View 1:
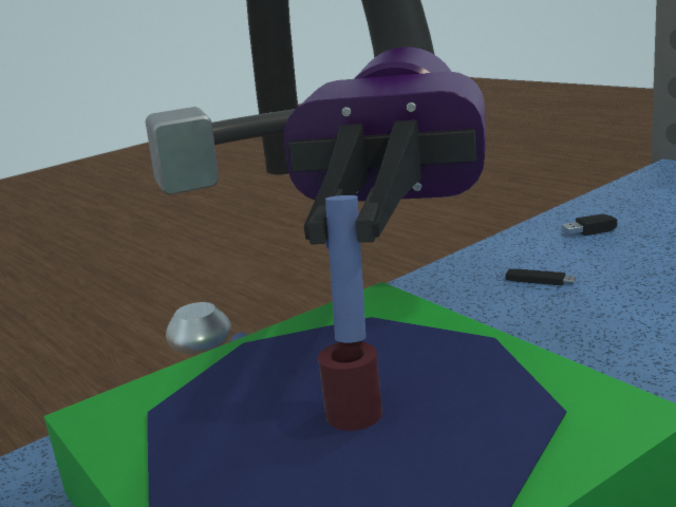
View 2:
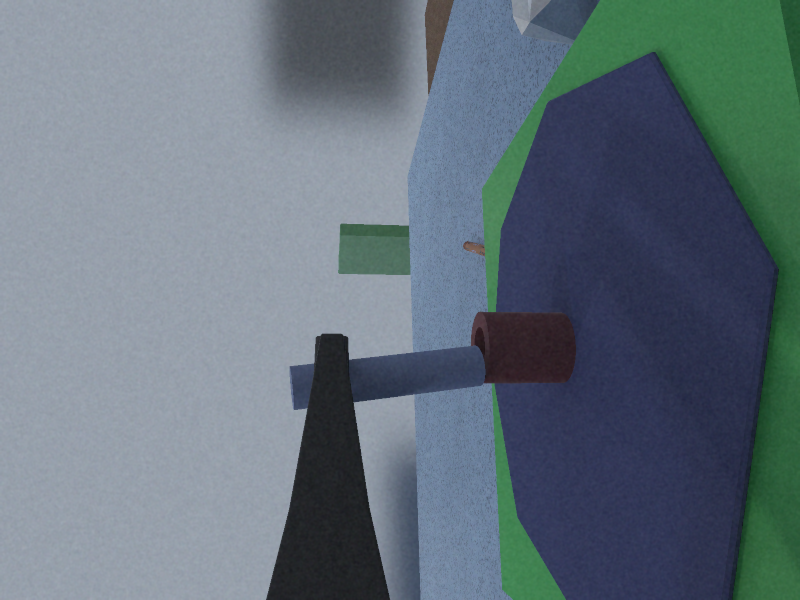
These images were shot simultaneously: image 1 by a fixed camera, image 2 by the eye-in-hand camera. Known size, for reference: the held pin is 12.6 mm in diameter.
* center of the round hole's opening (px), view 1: [347, 354]
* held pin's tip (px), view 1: [350, 337]
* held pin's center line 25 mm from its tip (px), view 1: [346, 277]
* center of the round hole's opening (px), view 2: [479, 347]
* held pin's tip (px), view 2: [477, 365]
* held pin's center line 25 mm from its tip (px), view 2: [399, 375]
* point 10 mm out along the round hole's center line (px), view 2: [449, 347]
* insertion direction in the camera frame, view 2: [0.99, 0.01, 0.12]
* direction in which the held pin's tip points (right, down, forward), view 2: [0.97, -0.08, 0.24]
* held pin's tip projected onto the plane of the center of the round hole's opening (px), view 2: [485, 365]
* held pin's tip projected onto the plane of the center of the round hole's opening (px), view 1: [351, 343]
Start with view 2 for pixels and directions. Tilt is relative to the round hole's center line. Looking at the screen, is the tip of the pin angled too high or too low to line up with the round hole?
Too high
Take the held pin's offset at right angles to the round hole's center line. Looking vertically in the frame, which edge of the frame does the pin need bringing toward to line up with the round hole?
The top edge
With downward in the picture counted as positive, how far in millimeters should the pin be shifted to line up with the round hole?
-5.8 mm
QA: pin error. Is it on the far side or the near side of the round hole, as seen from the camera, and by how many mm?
Near side, 7.1 mm
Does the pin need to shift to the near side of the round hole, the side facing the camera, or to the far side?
far
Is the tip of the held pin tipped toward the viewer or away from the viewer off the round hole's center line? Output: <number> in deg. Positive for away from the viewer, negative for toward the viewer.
7
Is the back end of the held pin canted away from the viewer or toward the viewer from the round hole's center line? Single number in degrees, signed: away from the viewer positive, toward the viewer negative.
-7
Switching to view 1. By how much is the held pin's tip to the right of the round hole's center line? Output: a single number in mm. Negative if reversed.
2.0
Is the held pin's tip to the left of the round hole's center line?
no
